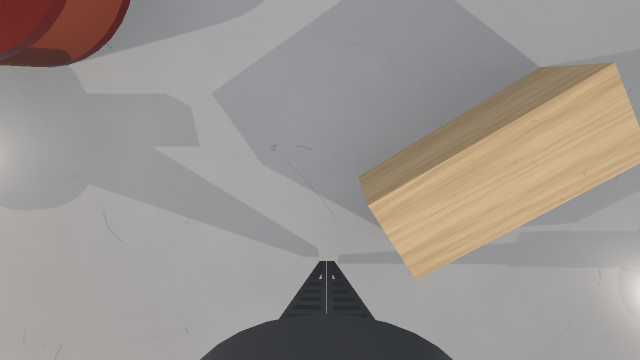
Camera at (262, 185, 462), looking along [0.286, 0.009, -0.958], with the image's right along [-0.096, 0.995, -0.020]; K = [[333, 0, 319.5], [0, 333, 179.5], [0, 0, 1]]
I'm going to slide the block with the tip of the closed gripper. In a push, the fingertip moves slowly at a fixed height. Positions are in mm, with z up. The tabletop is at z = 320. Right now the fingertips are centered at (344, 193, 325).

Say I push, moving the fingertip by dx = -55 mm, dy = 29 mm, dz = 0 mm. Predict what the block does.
It slides, and turns clockwise by about 15° (seen from above).

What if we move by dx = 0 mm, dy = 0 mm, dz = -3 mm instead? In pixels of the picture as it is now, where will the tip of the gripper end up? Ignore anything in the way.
(326, 262)

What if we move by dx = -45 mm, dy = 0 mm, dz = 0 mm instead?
(337, 172)

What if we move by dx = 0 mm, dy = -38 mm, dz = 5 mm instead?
(243, 263)

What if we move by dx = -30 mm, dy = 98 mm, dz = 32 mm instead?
(613, 266)
